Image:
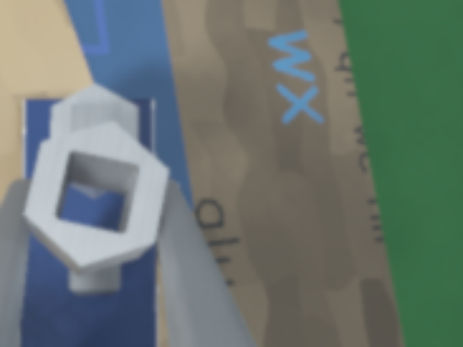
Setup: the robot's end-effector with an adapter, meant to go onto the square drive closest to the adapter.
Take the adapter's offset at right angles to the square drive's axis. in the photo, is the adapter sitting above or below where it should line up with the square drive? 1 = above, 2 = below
1
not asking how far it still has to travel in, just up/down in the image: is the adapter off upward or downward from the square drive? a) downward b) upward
b
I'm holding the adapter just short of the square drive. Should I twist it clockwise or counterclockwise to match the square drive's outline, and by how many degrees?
Counterclockwise, 12 degrees.
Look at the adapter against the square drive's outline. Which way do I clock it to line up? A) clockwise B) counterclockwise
B
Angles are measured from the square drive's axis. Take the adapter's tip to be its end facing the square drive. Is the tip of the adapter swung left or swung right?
It's swung left.
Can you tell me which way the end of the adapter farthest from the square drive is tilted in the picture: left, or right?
Right
